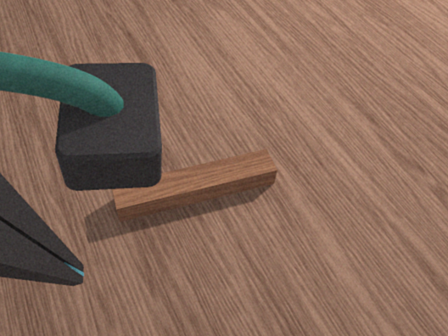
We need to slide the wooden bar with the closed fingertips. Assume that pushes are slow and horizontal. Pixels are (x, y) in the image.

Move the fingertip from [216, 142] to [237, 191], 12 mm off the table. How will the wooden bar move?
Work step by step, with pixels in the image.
In the image, it goes mostly down.
The center of mass is at [195, 184].
The push's line passes right of the center of mass.
Pushing down, right of the center of mass, turns it clockwise.
Answer: It slides, and turns clockwise by about 30° (seen from above).
